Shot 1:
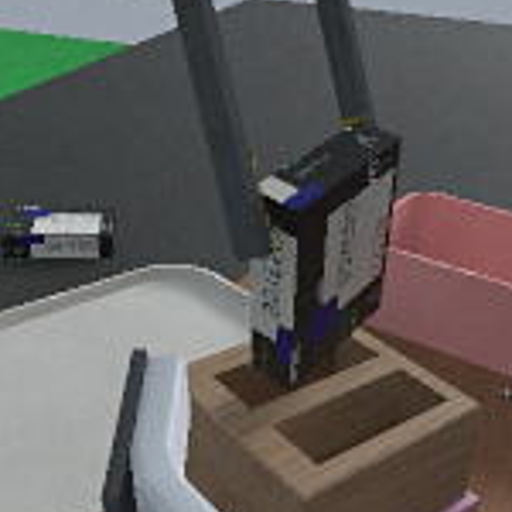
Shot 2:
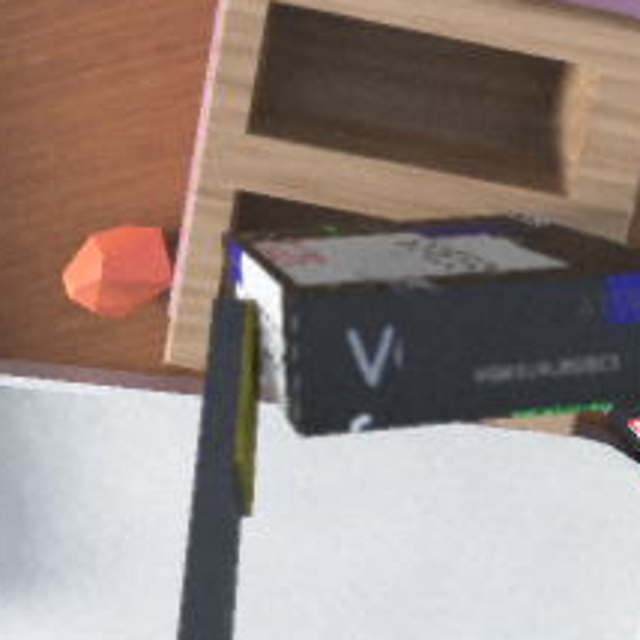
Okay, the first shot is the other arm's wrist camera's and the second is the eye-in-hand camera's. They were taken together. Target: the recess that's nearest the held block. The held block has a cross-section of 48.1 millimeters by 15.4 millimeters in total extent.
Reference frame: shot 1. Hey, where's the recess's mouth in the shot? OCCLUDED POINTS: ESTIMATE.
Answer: [299, 365]

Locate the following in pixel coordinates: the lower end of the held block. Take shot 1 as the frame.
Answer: [318, 335]

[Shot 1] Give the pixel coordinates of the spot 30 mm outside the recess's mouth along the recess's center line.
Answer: [305, 283]

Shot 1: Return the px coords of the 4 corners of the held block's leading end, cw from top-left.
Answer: [250, 366], [343, 287], [380, 307], [289, 391]

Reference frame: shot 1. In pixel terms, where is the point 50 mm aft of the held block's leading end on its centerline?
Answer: [327, 208]

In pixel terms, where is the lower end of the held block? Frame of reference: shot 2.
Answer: [375, 270]

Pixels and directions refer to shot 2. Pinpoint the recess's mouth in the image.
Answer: [383, 281]

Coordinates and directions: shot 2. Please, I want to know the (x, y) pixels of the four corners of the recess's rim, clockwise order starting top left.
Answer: [235, 188], [554, 251], [524, 369], [214, 311]

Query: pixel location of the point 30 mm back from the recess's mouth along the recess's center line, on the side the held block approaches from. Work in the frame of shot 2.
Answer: [389, 338]

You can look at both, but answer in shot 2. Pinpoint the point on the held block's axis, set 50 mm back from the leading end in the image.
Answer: [467, 325]

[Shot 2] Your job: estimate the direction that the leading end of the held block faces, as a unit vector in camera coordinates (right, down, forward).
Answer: [-0.22, -0.19, 0.96]

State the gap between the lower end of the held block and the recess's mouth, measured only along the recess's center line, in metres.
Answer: 0.013 m

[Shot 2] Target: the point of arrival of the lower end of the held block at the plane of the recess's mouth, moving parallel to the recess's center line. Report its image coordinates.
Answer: [373, 249]

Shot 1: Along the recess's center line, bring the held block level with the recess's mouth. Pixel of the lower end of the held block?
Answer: [315, 369]

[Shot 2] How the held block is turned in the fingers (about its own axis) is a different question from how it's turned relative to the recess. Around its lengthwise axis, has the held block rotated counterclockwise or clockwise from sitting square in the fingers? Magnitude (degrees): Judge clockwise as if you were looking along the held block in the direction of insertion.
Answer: counterclockwise, 1 degree

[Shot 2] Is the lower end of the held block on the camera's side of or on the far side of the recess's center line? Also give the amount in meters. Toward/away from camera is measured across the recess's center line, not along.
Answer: camera's side, 0.006 m

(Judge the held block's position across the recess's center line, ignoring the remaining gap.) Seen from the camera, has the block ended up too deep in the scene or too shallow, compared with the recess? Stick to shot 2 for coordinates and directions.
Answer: Too shallow

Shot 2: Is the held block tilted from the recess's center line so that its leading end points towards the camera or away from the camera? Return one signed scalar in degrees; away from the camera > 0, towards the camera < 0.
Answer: 7

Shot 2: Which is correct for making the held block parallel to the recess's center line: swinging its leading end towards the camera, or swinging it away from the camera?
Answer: towards

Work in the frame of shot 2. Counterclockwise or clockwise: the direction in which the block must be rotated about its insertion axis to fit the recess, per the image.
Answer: clockwise

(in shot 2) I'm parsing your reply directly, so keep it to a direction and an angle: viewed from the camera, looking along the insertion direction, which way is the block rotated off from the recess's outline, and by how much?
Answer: counterclockwise 13°
